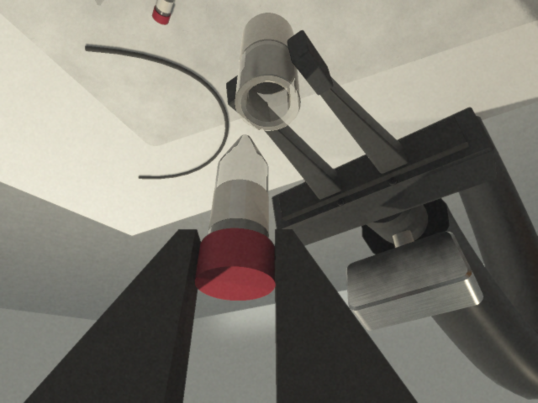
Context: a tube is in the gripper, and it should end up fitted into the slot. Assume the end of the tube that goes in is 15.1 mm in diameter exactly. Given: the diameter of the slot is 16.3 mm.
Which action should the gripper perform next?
Shift the tube 0.72 cm right and 0.07 cm toward the camera. Then push it straight in.
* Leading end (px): (245, 139)
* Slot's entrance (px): (267, 105)
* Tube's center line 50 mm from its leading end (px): (235, 283)
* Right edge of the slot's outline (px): (290, 106)
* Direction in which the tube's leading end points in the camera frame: [0.00, -0.79, 0.61]
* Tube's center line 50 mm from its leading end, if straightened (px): (235, 283)
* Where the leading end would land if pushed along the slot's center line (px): (247, 105)
